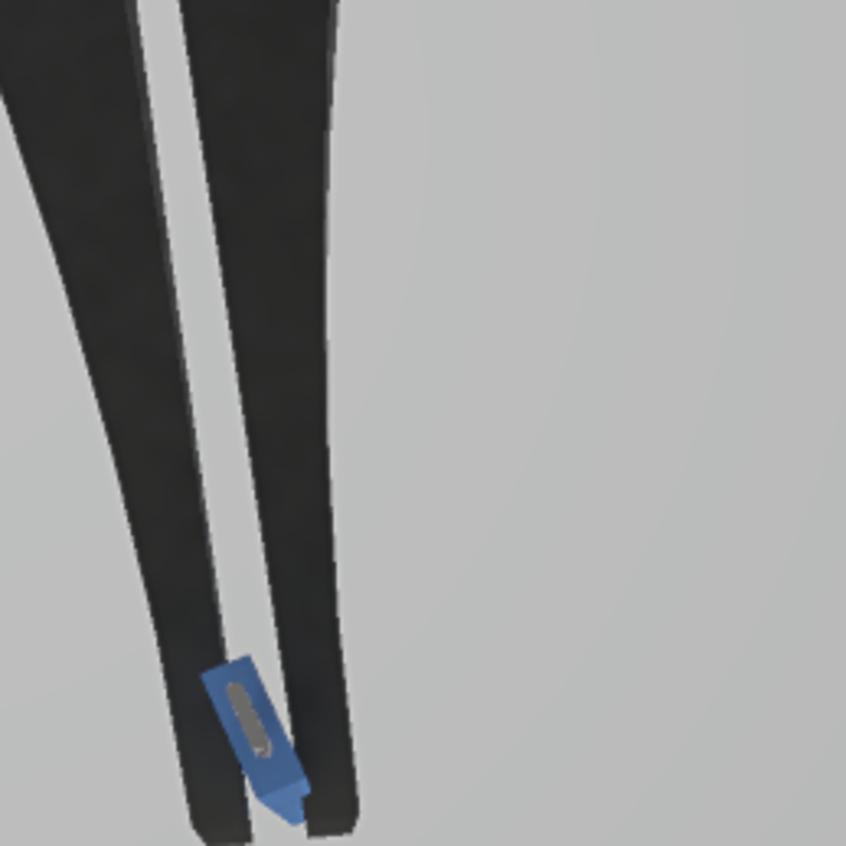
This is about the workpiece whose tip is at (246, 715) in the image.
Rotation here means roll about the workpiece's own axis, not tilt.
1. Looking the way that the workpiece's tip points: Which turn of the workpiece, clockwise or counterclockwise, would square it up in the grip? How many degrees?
counterclockwise, 16.6 degrees
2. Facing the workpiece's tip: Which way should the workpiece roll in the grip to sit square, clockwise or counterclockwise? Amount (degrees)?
clockwise, 16.6 degrees
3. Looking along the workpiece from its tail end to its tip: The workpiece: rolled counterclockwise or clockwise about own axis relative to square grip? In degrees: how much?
clockwise, 16.6 degrees
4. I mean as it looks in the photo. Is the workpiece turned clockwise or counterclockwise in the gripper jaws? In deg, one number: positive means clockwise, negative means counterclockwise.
-16.6
